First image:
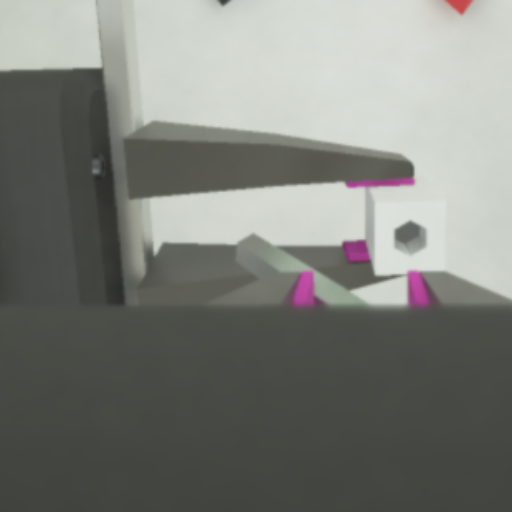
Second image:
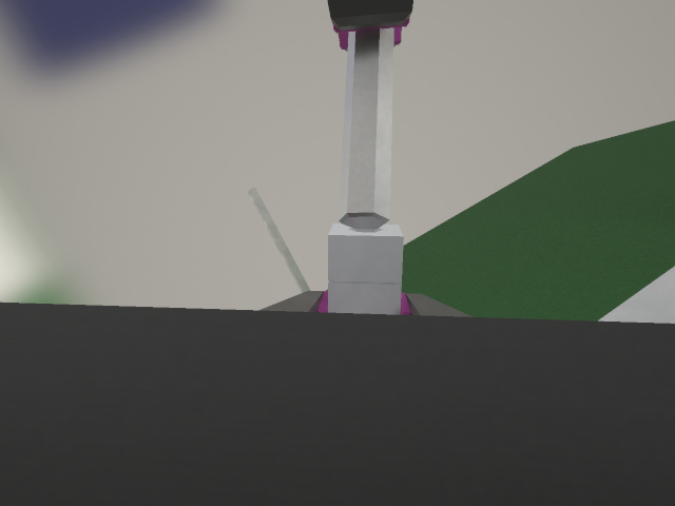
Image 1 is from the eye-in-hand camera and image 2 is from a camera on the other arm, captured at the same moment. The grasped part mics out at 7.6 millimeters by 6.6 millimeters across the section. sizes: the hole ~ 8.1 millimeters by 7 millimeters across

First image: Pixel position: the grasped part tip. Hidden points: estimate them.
(250, 250)
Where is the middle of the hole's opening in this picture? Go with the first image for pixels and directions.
(410, 238)
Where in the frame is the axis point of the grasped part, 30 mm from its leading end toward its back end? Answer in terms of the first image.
(323, 299)
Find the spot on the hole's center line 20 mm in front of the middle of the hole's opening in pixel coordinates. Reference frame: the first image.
(426, 269)
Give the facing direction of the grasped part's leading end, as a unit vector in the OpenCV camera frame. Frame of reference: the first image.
[-0.47, -0.20, 0.86]
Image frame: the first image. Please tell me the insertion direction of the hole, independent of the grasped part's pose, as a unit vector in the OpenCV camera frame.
[0.00, -0.22, 0.98]
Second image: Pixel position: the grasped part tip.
(363, 223)
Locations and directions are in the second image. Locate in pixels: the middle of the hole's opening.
(365, 229)
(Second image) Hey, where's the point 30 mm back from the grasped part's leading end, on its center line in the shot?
(370, 49)
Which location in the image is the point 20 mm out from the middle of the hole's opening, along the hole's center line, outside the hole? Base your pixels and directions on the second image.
(367, 137)
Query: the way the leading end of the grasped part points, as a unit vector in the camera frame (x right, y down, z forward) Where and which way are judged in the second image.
[-0.05, 0.97, -0.25]
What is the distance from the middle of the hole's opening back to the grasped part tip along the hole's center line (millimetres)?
6.9 mm
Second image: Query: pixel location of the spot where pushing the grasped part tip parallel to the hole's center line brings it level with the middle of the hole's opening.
(362, 268)
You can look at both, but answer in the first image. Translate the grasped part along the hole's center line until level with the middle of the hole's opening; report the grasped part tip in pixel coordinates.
(253, 240)
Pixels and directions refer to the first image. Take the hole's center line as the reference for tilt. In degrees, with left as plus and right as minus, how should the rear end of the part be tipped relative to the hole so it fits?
+28°
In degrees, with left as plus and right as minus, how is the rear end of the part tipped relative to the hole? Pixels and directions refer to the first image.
-28°
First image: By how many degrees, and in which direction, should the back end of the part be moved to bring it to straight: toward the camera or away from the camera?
3°, toward the camera
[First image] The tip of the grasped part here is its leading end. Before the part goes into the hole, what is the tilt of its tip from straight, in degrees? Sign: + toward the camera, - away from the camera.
+3°
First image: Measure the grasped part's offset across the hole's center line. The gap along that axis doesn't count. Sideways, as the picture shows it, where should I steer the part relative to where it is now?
Further right
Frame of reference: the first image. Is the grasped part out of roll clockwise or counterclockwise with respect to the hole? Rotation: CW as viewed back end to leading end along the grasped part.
Clockwise
